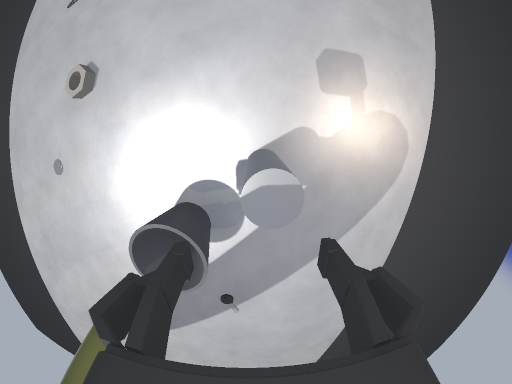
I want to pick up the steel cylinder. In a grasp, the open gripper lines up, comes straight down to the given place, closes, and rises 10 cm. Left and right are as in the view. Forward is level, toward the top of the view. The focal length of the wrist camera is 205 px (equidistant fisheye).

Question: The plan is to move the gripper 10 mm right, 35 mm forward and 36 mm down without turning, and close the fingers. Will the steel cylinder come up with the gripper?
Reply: Yes

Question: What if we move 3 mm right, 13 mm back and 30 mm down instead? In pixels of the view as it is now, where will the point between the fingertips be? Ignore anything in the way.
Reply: (258, 247)

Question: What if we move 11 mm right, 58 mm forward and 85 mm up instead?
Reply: (328, 266)

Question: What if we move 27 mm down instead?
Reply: (254, 235)

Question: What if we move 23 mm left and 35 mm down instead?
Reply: (225, 230)

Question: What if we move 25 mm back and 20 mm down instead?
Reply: (255, 265)

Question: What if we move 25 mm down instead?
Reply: (254, 236)

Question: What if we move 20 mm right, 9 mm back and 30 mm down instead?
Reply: (279, 242)

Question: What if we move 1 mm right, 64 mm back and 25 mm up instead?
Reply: (257, 339)
